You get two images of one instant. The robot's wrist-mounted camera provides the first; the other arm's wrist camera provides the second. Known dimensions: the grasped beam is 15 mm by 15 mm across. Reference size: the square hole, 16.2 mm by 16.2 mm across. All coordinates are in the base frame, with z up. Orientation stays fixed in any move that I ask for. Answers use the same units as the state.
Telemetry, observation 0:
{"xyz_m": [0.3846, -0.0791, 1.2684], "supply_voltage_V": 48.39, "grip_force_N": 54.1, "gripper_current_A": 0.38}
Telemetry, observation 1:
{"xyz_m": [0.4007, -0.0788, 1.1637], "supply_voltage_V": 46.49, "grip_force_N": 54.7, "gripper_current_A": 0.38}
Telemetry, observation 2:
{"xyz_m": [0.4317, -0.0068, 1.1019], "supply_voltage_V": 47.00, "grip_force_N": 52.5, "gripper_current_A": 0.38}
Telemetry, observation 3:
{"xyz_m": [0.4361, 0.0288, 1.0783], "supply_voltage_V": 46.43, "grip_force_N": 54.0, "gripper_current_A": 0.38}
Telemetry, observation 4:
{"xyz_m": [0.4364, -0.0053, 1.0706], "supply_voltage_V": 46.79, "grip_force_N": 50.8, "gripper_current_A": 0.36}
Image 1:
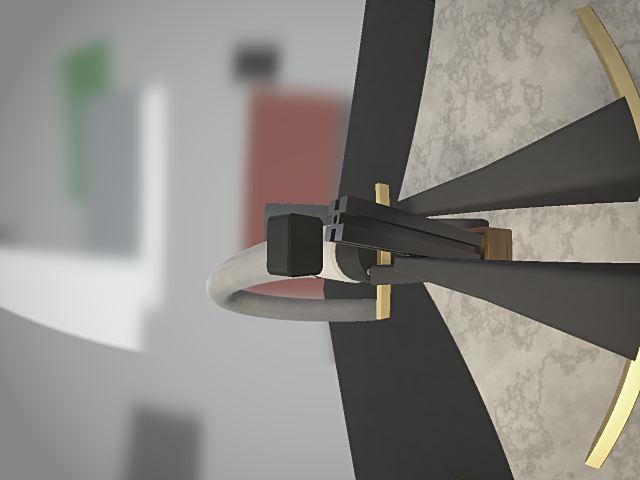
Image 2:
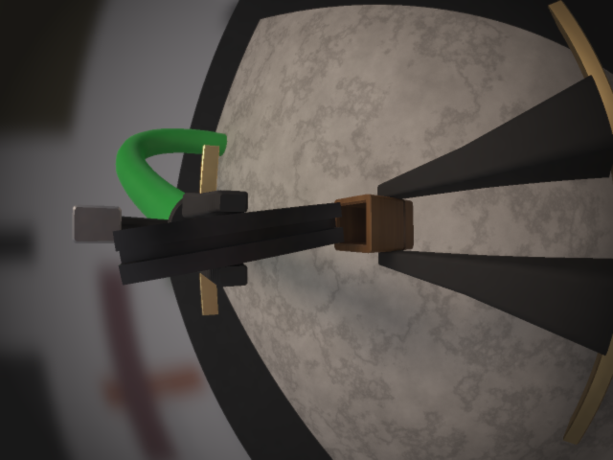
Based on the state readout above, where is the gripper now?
[0.4364, -0.0053, 1.0706]

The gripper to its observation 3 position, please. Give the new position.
[0.4361, 0.0288, 1.0783]

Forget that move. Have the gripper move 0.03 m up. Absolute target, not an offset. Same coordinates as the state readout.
[0.4364, -0.0053, 1.1006]
